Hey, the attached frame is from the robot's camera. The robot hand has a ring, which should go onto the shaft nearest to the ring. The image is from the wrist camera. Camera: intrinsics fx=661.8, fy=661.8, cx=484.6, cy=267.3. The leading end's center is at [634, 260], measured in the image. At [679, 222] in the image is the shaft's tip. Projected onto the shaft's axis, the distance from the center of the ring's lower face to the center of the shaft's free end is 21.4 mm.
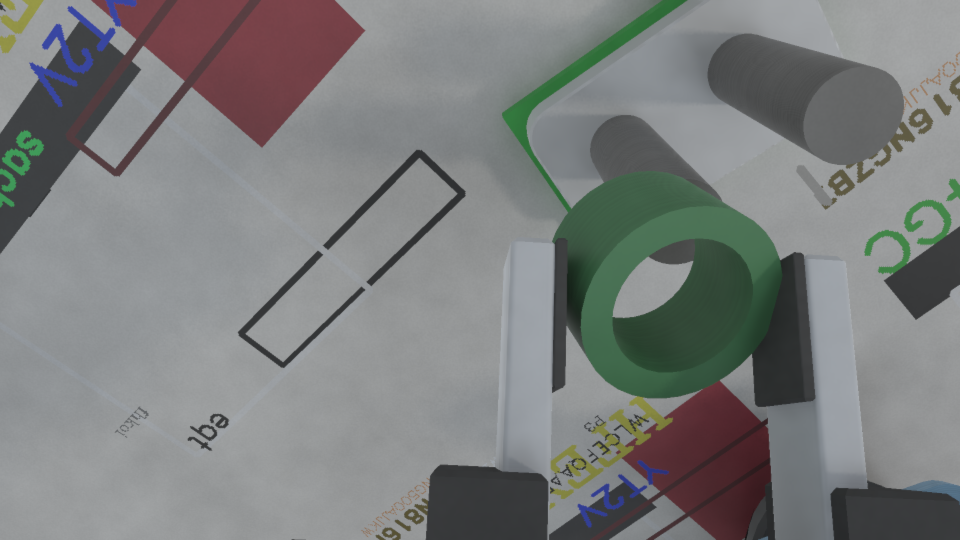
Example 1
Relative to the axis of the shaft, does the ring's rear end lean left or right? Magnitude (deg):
Right, 11°

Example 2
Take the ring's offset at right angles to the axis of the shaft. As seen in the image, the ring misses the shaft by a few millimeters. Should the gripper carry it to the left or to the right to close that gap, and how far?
To the right, 14.9 mm

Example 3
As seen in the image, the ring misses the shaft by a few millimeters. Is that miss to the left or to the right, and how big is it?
To the left, 14.9 mm

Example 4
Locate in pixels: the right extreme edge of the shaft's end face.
[725, 222]

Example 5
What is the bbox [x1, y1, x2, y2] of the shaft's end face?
[633, 178, 725, 264]

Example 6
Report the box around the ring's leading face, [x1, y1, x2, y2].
[546, 170, 720, 340]

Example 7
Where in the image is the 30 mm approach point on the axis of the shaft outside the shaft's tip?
[721, 279]

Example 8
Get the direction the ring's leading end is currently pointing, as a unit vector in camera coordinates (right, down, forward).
[-0.20, -0.40, 0.89]

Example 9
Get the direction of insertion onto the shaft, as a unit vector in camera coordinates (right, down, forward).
[-0.01, -0.42, 0.91]

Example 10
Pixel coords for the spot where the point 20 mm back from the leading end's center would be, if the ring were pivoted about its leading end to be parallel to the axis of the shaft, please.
[658, 307]

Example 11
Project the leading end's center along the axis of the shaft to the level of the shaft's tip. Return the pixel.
[615, 222]

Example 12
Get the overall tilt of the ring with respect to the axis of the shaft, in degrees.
11°
